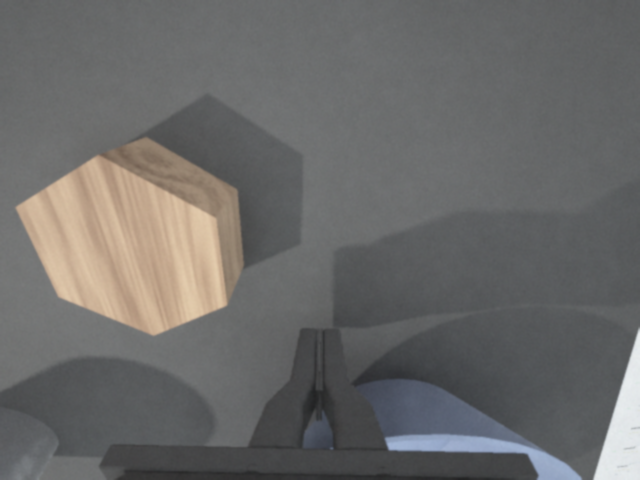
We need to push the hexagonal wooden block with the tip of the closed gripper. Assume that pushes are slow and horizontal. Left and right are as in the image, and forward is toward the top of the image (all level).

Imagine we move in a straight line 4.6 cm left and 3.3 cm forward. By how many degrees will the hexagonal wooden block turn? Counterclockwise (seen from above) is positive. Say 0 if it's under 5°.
0
